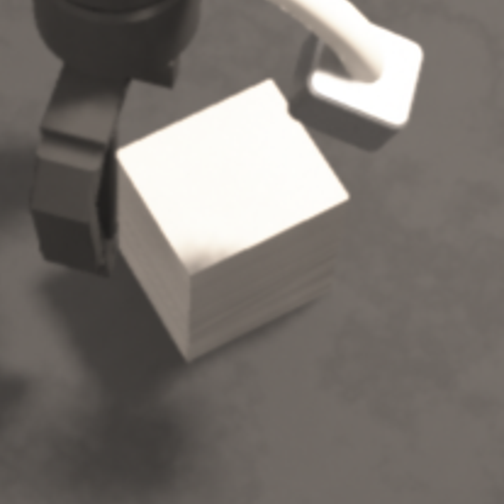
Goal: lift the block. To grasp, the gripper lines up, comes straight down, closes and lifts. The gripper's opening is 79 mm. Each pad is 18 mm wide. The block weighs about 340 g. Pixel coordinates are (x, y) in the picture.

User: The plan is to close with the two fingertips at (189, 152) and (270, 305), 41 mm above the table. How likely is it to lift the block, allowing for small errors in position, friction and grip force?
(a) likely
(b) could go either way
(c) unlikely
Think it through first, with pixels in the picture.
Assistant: Way in: clear.
The fingers overlap it by 44 mm from their tips.
Width at the pads: 62 mm
Once gripped, the pads press on it head-on.
Weight: about 340 g
Center of mass: (228, 224), 1 mm horizontally from the middle of where it's gripped
The pads can hold that.
Answer: a
